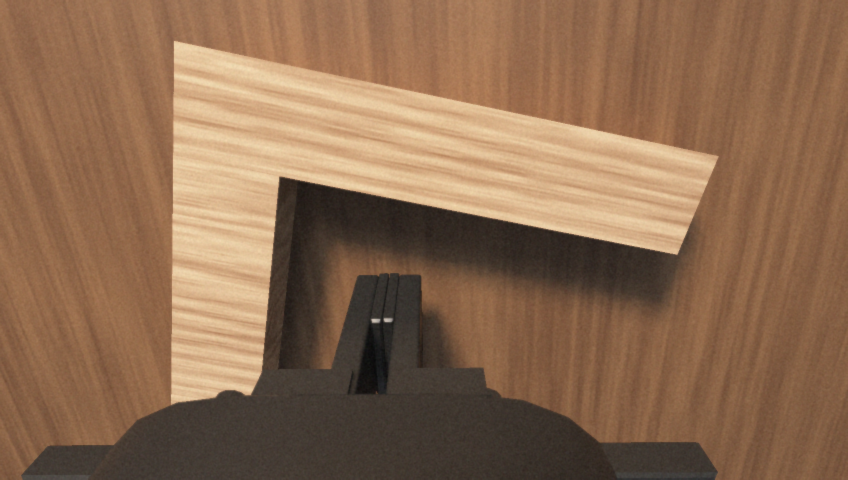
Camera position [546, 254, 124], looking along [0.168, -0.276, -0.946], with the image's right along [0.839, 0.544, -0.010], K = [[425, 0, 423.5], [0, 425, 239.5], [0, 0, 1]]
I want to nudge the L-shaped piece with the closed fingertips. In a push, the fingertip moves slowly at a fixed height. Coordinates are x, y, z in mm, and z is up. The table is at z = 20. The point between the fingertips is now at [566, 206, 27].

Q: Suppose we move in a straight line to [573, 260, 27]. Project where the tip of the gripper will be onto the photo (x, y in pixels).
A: [547, 144]

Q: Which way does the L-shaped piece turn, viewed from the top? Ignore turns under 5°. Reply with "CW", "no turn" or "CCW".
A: CCW
